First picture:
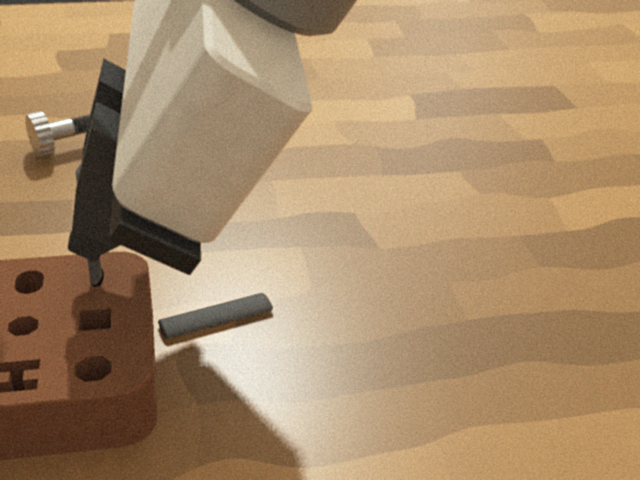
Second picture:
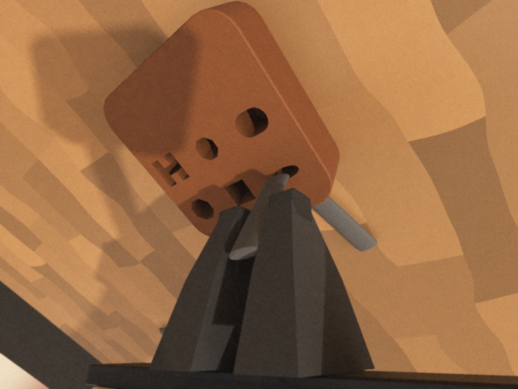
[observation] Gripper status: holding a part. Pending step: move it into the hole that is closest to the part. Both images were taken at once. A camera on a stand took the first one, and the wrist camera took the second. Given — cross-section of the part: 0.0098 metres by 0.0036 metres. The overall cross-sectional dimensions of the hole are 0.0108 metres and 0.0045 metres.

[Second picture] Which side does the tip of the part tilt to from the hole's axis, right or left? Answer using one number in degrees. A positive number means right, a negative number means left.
-1.8
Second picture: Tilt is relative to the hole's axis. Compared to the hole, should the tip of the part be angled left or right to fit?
Right.
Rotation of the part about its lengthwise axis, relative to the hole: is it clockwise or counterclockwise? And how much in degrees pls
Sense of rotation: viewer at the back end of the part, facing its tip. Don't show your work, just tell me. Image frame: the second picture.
3.2° clockwise
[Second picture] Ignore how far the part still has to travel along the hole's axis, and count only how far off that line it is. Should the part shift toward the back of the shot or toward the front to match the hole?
Toward the front
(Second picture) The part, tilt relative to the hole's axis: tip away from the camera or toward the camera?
Away
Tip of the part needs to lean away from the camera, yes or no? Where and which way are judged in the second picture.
No
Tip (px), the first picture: (96, 277)
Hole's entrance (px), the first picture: (96, 276)
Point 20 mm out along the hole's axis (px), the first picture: (89, 224)
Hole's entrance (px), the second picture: (285, 173)
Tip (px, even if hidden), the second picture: (277, 179)
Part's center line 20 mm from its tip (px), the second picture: (261, 213)
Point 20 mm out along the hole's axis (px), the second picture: (268, 207)
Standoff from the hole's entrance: 1.9 mm
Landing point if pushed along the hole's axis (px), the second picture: (278, 176)
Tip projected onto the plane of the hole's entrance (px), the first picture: (96, 282)
